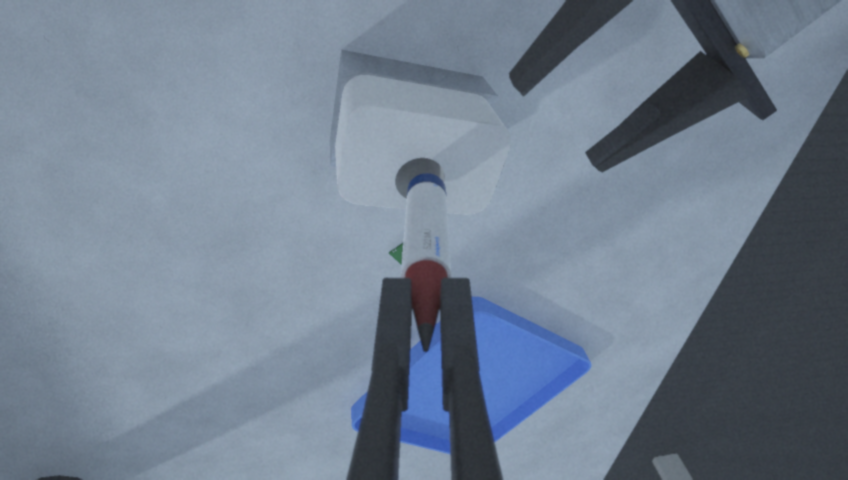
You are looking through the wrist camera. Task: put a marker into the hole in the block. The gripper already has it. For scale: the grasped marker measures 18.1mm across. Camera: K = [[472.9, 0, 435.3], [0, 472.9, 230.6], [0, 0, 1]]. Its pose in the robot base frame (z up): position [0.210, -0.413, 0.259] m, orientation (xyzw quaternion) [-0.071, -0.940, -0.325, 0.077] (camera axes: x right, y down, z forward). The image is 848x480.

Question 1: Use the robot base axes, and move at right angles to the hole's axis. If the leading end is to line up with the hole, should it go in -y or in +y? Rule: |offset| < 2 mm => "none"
none
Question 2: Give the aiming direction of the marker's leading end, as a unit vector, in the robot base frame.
[-0.17, 0.08, -0.98]
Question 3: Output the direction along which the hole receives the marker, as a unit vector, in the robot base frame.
[0.00, 0.00, -1.00]
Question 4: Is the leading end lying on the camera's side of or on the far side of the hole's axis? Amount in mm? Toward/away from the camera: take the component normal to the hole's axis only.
2 mm to the far side
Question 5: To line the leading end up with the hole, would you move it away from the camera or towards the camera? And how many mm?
2 mm towards
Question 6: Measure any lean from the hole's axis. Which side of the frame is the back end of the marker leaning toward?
Left
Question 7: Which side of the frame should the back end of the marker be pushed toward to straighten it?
Right
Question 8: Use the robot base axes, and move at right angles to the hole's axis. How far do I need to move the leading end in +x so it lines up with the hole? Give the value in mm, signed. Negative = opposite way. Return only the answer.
2
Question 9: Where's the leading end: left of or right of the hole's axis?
Right
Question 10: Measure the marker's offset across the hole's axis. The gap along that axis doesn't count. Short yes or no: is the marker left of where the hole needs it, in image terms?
No
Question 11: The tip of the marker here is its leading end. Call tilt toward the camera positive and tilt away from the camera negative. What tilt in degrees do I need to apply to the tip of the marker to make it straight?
+6°
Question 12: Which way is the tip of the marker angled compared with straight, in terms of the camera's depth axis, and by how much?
Away from the camera, 6°
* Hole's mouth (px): x=420, y=180
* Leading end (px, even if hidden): x=426, y=189
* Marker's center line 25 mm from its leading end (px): x=426, y=217
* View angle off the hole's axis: 33°
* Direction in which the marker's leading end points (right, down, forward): [-0.01, -0.56, 0.83]
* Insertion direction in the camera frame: [-0.19, -0.60, 0.78]
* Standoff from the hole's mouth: 7 mm
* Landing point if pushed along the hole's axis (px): x=424, y=181
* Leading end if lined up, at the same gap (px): x=422, y=187
